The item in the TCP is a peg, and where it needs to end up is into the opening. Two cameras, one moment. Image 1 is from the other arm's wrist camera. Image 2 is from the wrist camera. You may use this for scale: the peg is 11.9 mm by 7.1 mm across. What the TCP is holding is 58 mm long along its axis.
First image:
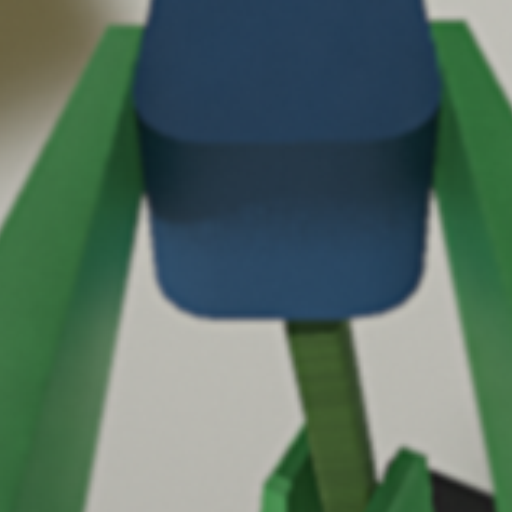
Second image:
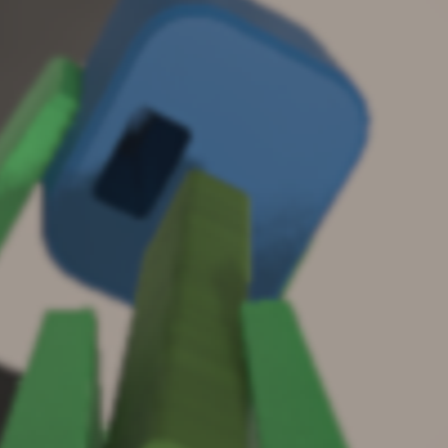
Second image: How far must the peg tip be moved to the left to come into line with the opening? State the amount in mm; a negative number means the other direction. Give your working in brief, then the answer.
Tip at (196, 230), opening at (142, 163)
Gap along the axis ≈ 16.5 mm
Pushed straight in, it lands at (180, 179)
Its miss has a component of 33.7 px to the right
Scale that way ≈ 8.98 px/mm
Offset = 33.7 / 8.98 = 3.8 mm
So: 3.8

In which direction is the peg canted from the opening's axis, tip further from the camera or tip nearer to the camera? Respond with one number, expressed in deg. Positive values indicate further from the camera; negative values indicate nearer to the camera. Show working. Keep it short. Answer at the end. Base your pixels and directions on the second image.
Tip at (196, 230)
30 mm back along its center line: (182, 351)
If it were straight, that would be at (234, 358)
The difference has a component of 19.4 px nearer to the camera
At about 11.16 px/mm, that's 19.4 / 11.16 = 1.7 mm
Its rear end leans asin(1.7 / 30) = 3° that way, so its tip points further from the camera
So: 3

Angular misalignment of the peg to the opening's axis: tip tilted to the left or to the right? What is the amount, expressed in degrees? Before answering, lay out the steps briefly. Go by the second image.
Tip at (196, 230)
30 mm back along its center line: (182, 351)
If it were straight, that would be at (234, 358)
The difference has a component of 48.9 px to the left
At about 12.4 px/mm, that's 48.9 / 12.4 = 3.9 mm
Its rear end leans asin(3.9 / 30) = 7° that way, so its tip points to the right
So: 7° right

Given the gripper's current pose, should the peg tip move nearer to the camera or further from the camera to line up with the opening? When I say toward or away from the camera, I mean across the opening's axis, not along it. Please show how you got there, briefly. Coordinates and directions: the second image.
The second image: tip at (196, 230), opening at (142, 163)
The first image: tip at (313, 294), opening at (354, 204)
Let g be the gap along the axis, d the offset away from the second image's camera, and s the offset to the right in the second image
s ≈ 3.7 mm
In the second image it looks 7.7 mm out along the axis: 0.31 g + 0.95 d - 0.04 s = 7.7
In the first image it looks 11.2 mm out along the axis: 0.68 g + 0.58 d - 0.45 s = 11.2
Solving: g = 16.5 mm, d = 2.9 mm
So: nearer

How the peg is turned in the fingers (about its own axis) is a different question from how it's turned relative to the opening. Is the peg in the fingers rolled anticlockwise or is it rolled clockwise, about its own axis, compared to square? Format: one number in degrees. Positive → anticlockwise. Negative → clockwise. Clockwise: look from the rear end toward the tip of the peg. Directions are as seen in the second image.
-28

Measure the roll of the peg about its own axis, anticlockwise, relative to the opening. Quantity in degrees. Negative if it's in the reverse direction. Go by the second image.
2

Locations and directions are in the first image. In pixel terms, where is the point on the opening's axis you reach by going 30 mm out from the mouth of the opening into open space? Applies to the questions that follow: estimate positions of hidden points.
(348, 363)

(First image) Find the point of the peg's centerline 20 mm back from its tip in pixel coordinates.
(333, 395)

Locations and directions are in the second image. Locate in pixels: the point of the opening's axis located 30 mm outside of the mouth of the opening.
(164, 263)

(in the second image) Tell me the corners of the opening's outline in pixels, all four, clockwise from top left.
(138, 101), (197, 131), (145, 223), (87, 196)

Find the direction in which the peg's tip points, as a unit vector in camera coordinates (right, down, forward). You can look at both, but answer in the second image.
[0.02, -0.32, 0.95]

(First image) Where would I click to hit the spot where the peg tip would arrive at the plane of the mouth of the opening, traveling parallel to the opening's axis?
(313, 202)

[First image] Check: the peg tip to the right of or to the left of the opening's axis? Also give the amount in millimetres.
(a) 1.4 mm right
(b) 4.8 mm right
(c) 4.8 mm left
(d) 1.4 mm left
c

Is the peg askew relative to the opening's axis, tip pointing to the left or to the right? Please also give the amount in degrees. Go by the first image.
8° left

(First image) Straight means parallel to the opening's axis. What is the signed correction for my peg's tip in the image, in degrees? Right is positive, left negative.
8°
